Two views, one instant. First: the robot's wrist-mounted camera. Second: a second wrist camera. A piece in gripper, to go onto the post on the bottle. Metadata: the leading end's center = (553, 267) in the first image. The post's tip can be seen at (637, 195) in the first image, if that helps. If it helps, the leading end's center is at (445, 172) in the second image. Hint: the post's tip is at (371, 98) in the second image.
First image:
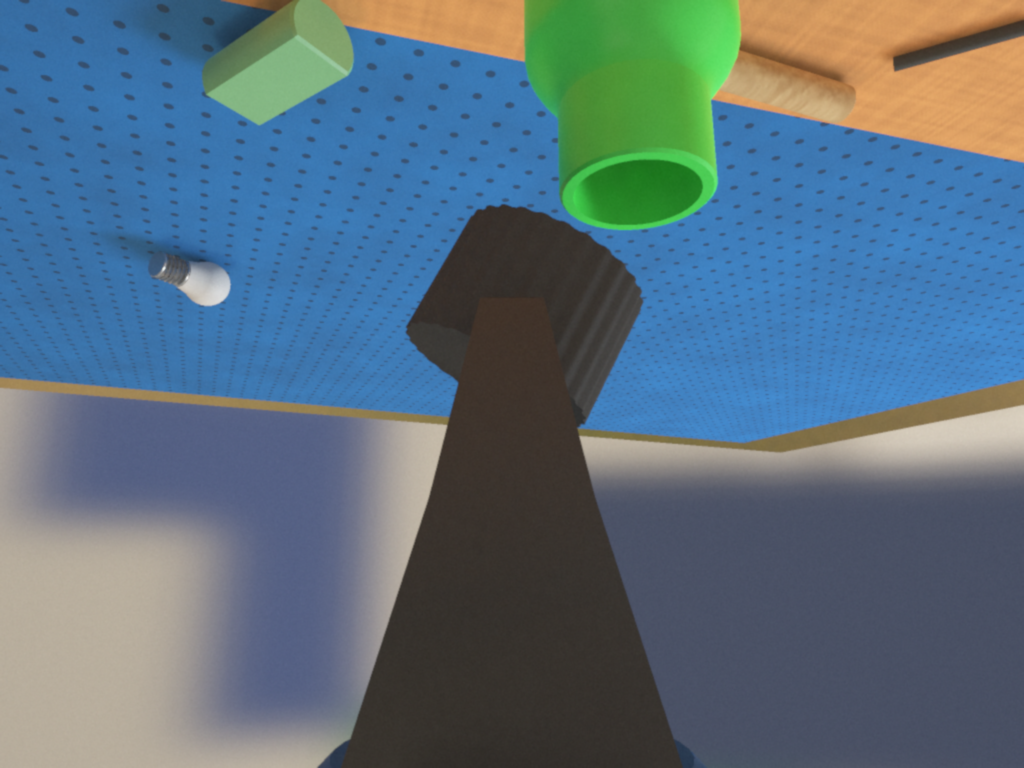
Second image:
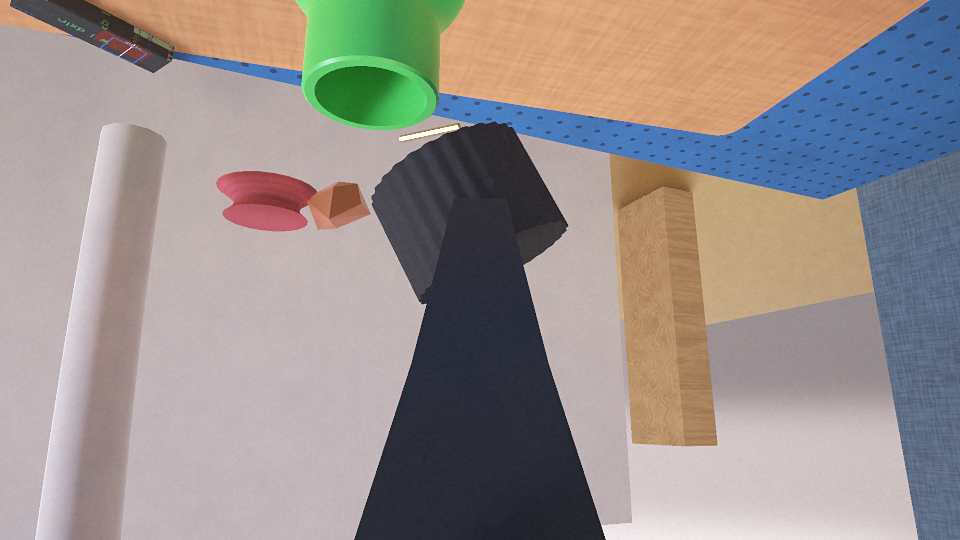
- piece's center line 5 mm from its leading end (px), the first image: (541, 290)
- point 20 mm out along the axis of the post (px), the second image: (367, 181)
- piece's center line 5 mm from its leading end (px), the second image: (455, 191)
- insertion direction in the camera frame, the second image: [0.00, -0.97, 0.25]
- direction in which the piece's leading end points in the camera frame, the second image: [-0.45, -0.87, 0.20]
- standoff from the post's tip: 16.5 mm
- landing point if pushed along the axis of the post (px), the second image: (446, 105)
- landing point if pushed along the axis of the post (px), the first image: (552, 187)

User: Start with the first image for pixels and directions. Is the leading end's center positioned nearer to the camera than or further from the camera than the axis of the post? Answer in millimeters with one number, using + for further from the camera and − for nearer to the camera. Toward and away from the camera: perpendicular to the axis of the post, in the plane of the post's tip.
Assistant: -5.0

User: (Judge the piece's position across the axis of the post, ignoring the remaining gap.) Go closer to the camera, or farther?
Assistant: Farther.

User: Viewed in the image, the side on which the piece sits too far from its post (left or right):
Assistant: Left

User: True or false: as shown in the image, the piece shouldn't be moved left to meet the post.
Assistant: True

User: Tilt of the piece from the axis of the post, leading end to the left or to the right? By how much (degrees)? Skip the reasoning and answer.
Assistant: right, 27°

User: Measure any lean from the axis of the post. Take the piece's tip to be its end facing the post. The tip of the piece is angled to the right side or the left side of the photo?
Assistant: It is angled to the right side.

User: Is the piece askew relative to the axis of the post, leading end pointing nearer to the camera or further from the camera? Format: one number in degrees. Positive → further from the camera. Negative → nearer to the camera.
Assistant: +5

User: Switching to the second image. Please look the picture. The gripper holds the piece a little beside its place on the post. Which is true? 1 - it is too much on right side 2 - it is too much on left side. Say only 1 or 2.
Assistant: 1

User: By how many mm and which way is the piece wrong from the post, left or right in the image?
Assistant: 16.8 mm right

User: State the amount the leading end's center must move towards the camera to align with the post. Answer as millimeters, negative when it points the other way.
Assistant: +0.6

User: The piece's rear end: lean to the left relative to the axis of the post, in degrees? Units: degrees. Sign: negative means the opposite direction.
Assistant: -27
